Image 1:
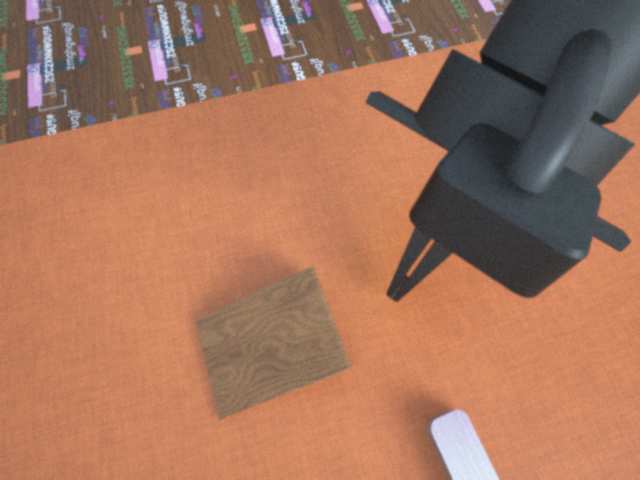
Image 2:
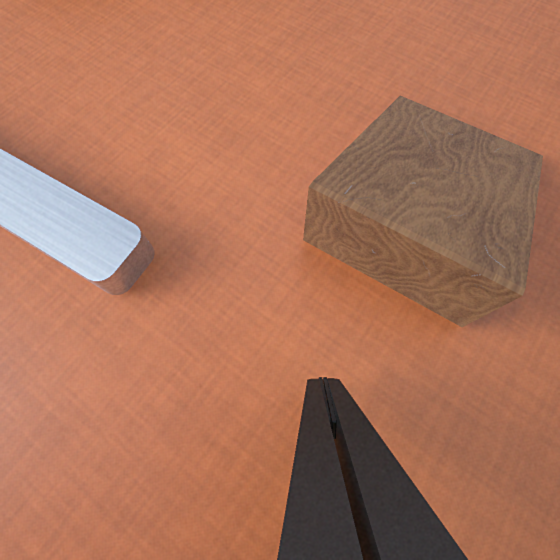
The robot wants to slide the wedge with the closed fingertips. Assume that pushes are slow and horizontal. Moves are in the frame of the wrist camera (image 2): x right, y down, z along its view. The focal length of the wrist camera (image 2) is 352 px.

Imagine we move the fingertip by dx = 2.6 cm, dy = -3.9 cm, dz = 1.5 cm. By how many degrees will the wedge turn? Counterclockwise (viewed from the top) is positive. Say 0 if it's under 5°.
0

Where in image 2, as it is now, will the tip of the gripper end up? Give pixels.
[402, 240]

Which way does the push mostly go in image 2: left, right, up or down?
up

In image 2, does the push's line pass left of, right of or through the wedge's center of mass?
Through it

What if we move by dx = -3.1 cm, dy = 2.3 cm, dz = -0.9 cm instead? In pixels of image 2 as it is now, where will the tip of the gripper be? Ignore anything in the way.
[193, 499]

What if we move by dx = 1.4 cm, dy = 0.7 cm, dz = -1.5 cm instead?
[398, 440]
